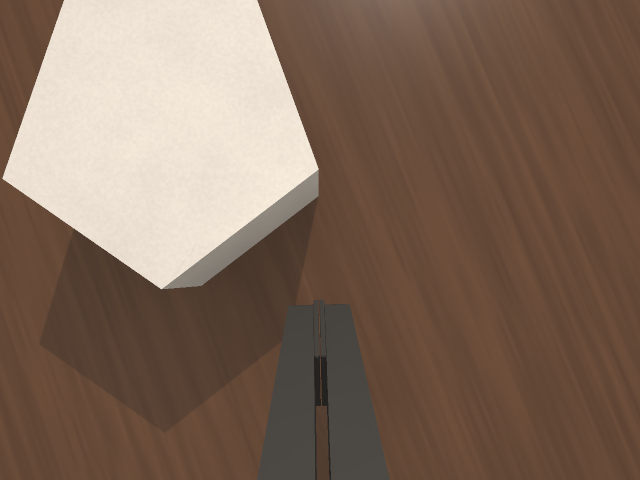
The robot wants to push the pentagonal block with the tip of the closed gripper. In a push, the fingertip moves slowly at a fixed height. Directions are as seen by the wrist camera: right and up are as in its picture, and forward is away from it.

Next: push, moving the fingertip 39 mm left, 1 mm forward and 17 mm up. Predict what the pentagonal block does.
It slides, and turns clockwise by about 30° (seen from above).
